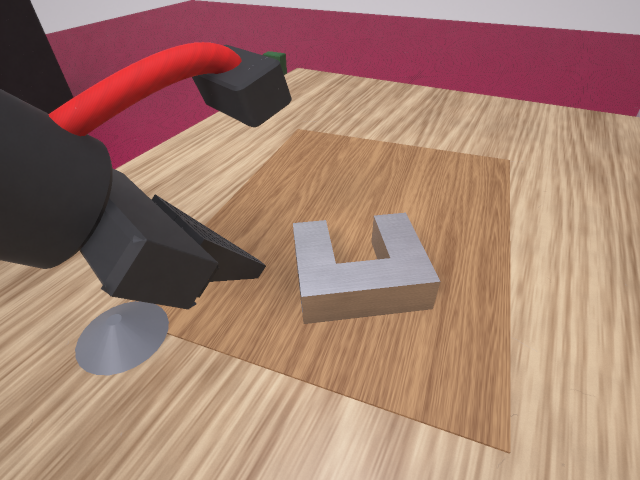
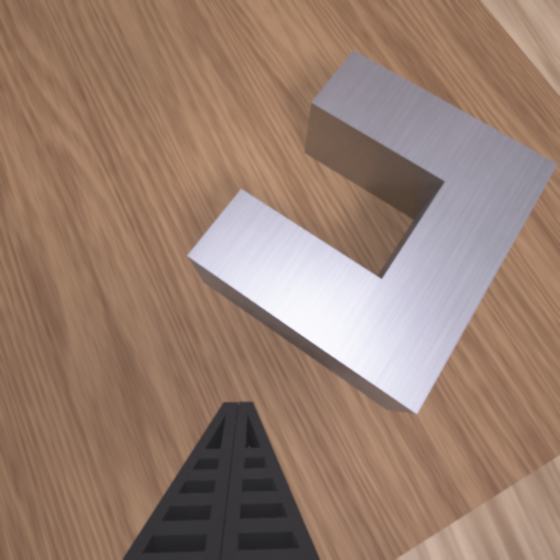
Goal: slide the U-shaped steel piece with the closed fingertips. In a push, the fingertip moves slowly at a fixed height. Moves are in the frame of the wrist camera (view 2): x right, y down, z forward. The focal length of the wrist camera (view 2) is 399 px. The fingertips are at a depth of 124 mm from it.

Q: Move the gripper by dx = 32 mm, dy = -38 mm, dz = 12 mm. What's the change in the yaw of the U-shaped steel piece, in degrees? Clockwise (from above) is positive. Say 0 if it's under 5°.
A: 0

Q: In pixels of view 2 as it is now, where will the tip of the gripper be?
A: (336, 292)

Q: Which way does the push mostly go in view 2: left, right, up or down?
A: up

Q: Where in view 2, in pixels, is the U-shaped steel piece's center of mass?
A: (382, 234)

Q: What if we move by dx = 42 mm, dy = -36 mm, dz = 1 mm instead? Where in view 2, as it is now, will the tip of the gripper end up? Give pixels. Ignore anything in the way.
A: (373, 302)
